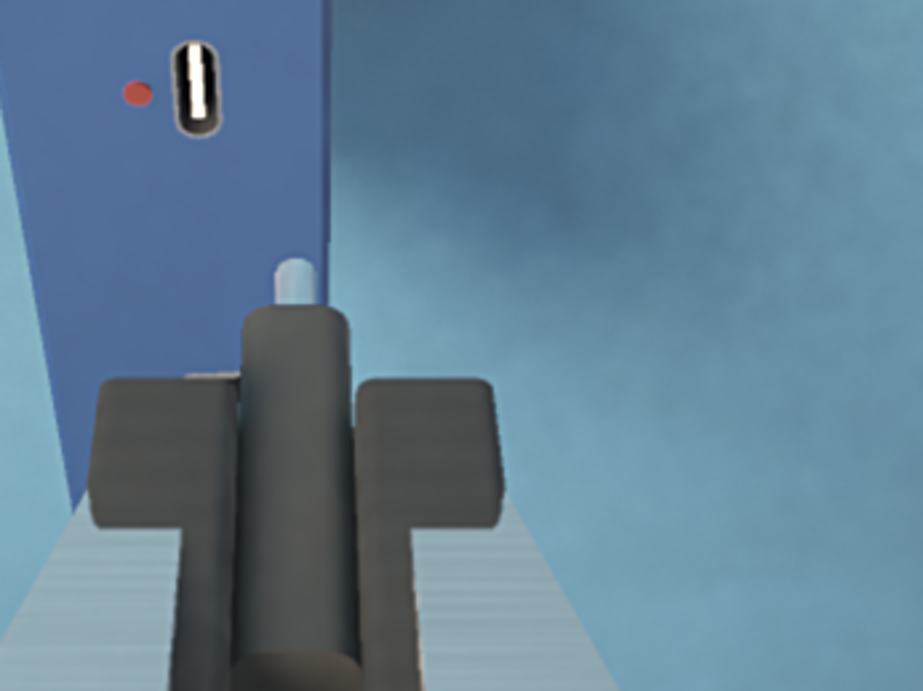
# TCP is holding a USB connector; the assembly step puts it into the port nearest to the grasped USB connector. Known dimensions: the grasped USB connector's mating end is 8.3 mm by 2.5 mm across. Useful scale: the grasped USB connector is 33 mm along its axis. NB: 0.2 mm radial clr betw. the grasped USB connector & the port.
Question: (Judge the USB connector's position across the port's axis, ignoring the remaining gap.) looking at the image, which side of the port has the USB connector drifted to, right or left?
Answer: right

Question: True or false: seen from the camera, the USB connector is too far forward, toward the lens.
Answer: False

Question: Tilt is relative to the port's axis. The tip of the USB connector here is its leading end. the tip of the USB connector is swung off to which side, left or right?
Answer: right

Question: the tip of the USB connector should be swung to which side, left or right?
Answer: left

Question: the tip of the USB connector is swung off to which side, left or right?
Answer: right

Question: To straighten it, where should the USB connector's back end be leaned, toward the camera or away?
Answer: It should be leaned away from the camera.

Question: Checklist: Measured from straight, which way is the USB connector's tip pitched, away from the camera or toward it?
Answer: The tip is pitched 7° away from the camera.

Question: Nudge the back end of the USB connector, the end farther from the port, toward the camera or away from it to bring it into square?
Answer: Away from it
